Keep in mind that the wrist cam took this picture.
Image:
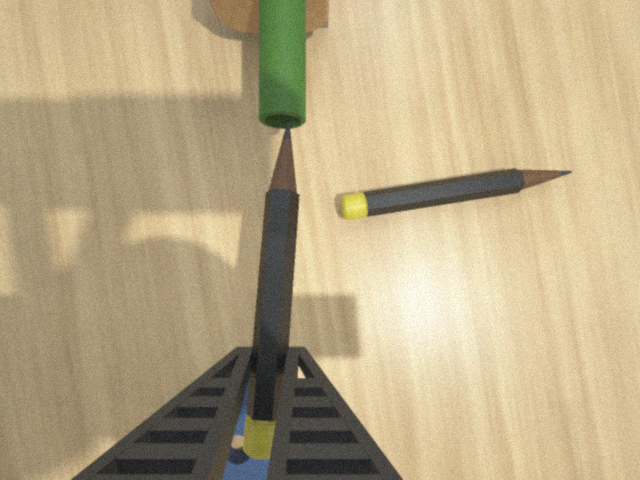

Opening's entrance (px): (282, 121)
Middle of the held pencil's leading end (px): (288, 124)
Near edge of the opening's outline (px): (282, 114)
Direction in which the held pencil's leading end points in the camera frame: [0.06, -0.99, 0.15]
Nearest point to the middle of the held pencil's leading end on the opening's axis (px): (282, 126)
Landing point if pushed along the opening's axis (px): (288, 119)

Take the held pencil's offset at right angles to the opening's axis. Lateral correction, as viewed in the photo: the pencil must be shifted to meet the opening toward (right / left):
Left

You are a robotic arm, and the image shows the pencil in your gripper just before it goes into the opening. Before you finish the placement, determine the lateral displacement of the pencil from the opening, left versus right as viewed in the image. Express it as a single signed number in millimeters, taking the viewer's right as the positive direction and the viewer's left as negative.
+1.7 mm

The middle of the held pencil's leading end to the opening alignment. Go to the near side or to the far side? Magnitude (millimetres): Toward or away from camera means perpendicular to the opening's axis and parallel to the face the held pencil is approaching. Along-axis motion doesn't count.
1.6 mm to the far side

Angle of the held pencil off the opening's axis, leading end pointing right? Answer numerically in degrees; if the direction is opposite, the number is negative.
4

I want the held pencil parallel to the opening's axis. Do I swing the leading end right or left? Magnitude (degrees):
4° left

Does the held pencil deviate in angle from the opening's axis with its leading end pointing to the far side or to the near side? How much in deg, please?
8° to the far side

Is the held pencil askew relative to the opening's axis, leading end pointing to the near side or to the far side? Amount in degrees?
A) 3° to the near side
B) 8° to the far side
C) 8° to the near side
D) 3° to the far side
B
